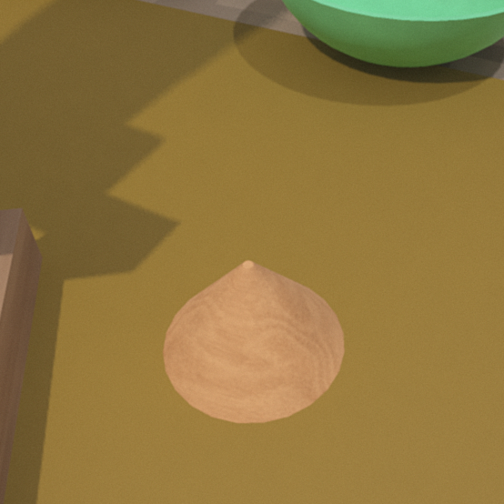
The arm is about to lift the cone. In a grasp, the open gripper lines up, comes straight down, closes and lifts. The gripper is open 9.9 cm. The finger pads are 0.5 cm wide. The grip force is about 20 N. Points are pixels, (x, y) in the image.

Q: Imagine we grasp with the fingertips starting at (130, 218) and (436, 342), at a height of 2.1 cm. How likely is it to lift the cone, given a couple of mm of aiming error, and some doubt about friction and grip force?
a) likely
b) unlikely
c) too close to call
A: b
